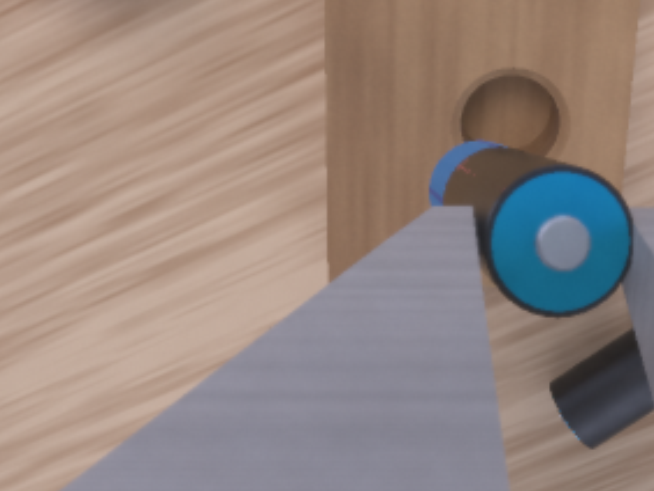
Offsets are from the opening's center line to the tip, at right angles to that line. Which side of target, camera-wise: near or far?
Far.
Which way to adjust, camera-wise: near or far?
Near.
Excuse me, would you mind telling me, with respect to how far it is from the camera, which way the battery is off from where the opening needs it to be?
Too far from the camera
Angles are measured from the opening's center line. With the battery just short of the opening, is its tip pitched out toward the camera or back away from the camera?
Back away from the camera
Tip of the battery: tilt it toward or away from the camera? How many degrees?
Toward, 12°
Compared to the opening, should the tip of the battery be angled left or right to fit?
Right.
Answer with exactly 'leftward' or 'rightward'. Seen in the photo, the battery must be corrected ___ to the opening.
rightward
